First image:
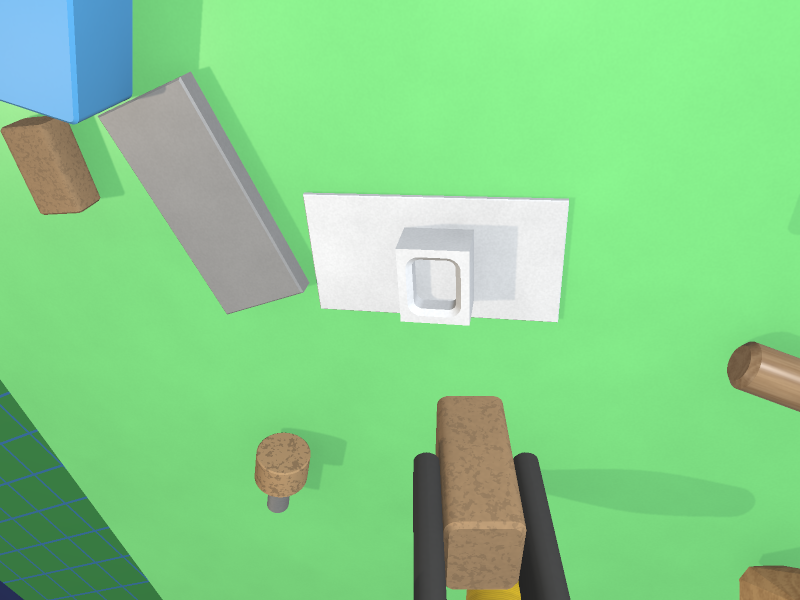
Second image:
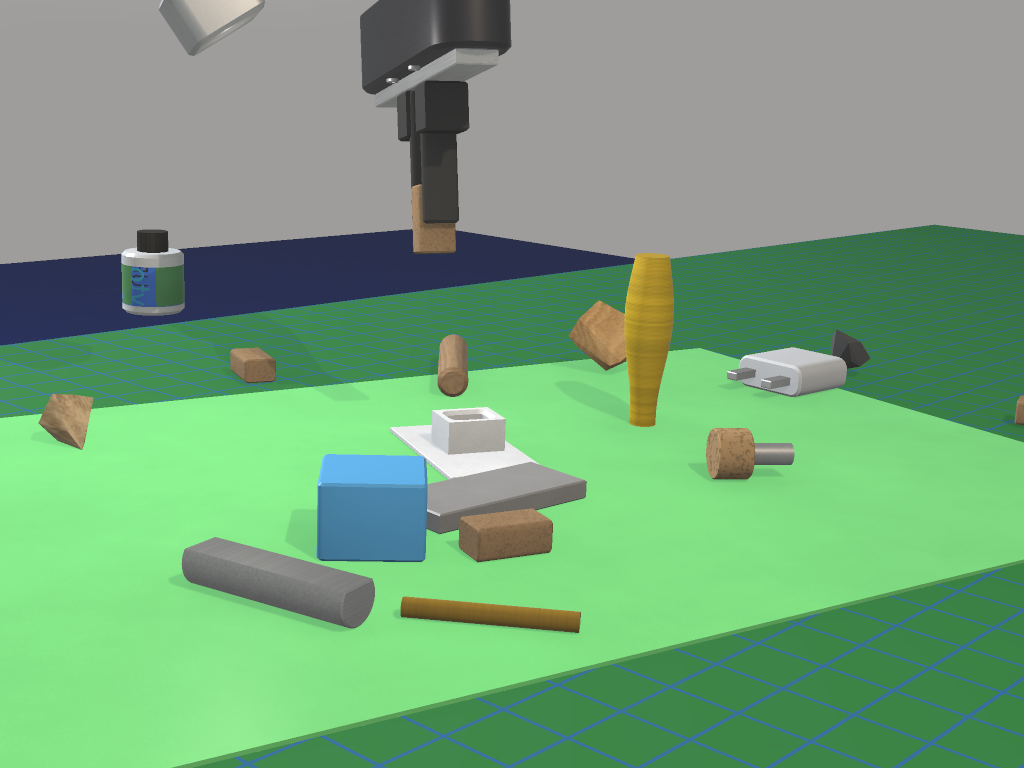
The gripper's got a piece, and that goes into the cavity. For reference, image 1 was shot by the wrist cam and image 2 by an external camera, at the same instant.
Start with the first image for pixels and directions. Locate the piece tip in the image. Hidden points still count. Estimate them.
(467, 425)

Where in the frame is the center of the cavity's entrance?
(433, 288)

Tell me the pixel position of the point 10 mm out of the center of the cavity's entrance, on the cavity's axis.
(428, 307)

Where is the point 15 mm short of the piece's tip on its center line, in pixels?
(475, 489)

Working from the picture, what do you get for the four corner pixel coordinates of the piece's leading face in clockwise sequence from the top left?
(440, 396), (498, 396), (493, 453), (438, 453)

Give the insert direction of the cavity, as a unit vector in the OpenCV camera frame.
[0.18, -0.53, 0.83]

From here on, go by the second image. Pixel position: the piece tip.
(434, 253)

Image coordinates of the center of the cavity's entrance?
(468, 414)

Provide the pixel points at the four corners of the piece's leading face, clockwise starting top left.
(414, 254), (421, 253), (455, 252), (447, 253)

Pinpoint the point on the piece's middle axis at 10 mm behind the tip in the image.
(434, 229)

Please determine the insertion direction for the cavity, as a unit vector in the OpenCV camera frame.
[-0.04, 0.97, 0.22]

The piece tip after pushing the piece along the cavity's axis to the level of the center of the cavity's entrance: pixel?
(430, 406)

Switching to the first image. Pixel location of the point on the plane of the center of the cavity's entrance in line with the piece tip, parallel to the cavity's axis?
(492, 256)

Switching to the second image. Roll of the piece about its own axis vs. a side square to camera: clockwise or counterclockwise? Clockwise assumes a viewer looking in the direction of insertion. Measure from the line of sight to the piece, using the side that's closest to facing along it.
counterclockwise

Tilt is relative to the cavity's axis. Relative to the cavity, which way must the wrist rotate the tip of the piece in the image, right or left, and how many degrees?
Left, 3.7 degrees

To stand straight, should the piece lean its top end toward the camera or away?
toward

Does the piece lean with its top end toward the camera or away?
away

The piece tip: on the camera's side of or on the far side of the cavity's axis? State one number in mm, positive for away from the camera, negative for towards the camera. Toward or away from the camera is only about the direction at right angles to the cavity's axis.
11.8

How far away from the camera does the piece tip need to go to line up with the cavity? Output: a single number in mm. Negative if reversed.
-11.8

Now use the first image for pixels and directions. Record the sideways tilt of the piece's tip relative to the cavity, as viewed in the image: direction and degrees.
Left, 10.1°

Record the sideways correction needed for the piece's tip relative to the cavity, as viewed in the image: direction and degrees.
Right, 10.1°
